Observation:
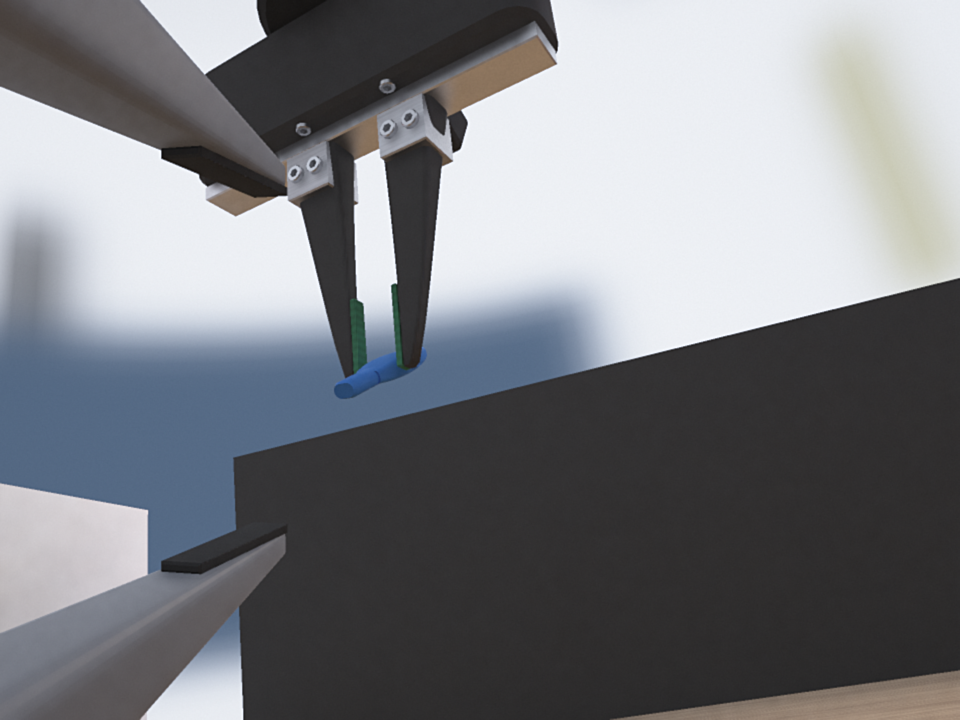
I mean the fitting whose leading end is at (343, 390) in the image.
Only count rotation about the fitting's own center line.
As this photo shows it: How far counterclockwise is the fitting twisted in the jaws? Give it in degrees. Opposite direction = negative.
-6.8

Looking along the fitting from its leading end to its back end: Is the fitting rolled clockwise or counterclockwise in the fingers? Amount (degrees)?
6.8° clockwise

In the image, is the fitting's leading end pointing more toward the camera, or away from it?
toward
